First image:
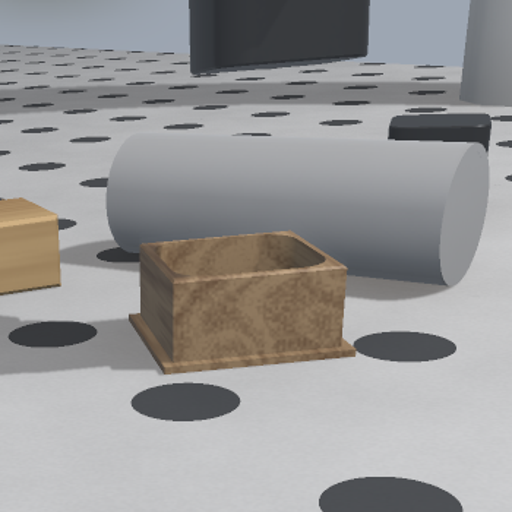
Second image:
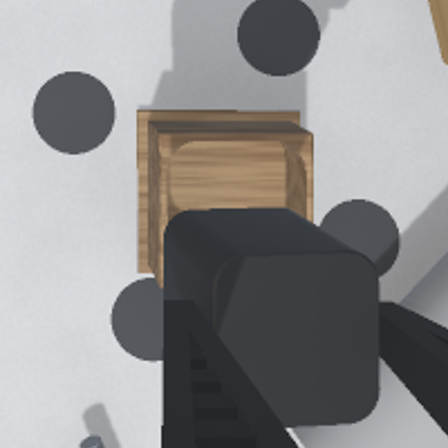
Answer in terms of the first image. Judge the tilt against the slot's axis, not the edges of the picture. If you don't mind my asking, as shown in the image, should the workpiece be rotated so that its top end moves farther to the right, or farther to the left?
Its top end should move 2° farther to the right.
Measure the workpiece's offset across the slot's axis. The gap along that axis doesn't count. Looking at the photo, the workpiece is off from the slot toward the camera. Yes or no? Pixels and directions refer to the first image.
Yes
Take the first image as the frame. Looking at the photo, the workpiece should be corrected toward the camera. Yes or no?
No
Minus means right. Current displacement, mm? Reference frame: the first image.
-5.4 mm
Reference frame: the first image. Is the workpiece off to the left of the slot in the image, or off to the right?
It's off to the right.
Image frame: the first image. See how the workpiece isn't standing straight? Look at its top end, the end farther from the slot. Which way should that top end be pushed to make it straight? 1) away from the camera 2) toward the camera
2
